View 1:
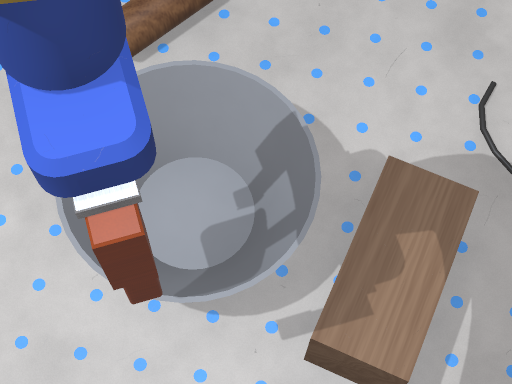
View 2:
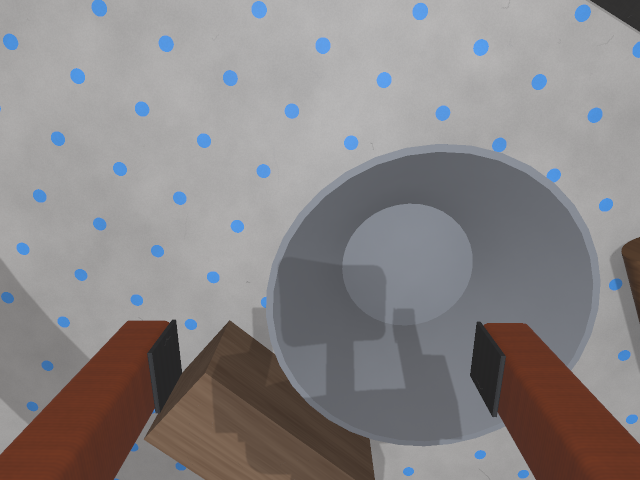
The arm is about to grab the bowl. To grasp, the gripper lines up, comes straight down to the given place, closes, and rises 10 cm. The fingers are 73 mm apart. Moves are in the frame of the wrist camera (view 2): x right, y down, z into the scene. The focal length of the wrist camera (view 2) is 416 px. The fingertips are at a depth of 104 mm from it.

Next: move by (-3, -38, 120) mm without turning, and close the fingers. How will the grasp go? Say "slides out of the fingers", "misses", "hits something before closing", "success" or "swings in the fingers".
swings in the fingers

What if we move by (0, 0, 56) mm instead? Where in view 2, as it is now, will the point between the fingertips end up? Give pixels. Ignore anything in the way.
(323, 310)

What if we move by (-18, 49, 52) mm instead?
(276, 442)

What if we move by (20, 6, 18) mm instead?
(394, 352)

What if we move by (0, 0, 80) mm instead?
(323, 300)

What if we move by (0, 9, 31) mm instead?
(324, 351)

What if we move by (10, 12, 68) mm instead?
(348, 333)
